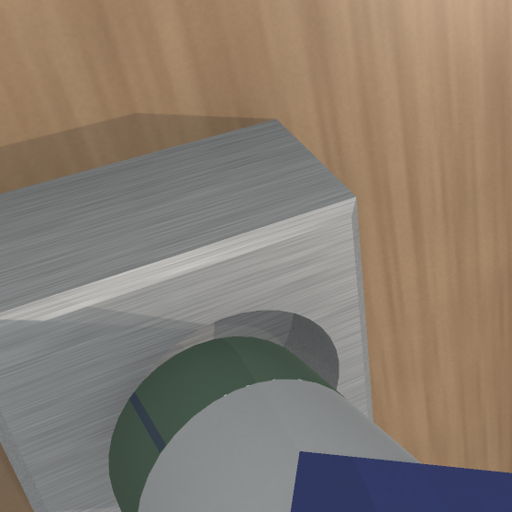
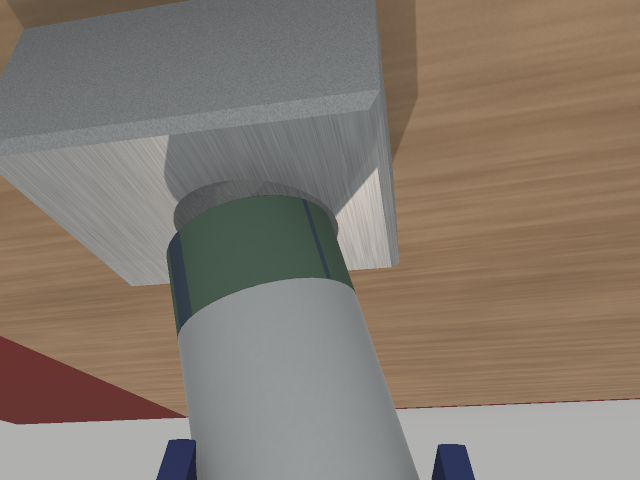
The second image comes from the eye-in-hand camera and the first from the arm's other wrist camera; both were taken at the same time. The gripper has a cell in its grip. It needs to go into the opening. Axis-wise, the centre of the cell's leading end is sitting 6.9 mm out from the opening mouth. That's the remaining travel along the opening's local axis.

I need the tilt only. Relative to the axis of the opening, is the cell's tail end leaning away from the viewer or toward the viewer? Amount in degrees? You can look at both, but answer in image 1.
Toward, 15°
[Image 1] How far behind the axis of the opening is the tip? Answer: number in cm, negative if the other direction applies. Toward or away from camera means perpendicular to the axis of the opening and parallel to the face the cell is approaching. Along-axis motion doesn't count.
-0.2
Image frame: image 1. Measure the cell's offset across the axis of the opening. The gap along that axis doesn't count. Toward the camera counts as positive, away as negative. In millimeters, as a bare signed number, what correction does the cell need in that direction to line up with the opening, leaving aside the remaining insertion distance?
-2
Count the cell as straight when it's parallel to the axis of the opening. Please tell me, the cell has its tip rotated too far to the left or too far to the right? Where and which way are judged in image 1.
Too far to the left.
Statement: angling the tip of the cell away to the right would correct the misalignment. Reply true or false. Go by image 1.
true
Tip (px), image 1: (222, 440)
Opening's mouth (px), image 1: (240, 403)
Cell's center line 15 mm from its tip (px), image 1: (259, 489)
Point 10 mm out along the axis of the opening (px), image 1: (263, 445)
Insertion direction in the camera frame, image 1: [-0.49, -0.48, 0.73]
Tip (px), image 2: (251, 245)
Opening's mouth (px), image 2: (257, 229)
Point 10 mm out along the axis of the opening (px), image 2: (253, 270)
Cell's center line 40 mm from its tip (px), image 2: (301, 452)
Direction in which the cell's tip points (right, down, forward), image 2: [-0.27, -0.83, 0.49]
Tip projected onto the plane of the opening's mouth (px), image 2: (254, 216)
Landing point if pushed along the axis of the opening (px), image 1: (208, 411)
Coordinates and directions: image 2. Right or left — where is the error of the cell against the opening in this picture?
Left
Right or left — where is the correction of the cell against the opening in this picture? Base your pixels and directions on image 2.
Right
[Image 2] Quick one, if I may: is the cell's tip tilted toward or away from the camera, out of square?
Away
